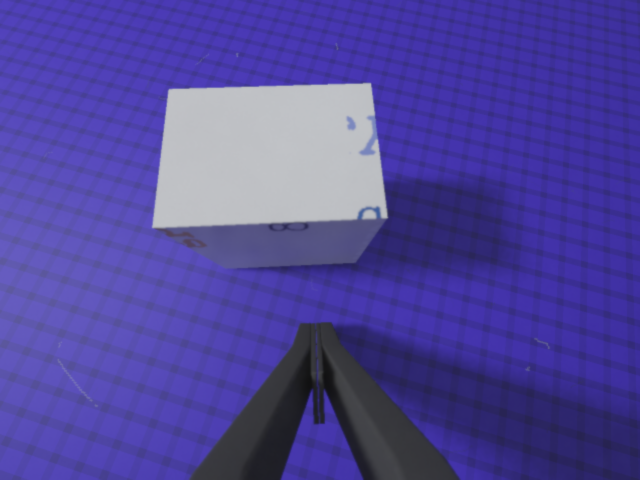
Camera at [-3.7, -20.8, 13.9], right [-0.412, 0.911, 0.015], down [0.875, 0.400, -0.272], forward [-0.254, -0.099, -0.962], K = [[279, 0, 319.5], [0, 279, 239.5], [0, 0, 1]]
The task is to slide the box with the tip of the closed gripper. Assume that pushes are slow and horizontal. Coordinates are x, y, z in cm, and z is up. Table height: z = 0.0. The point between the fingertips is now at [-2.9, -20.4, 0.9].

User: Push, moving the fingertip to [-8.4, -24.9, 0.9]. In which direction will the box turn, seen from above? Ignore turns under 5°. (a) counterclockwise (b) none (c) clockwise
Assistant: b
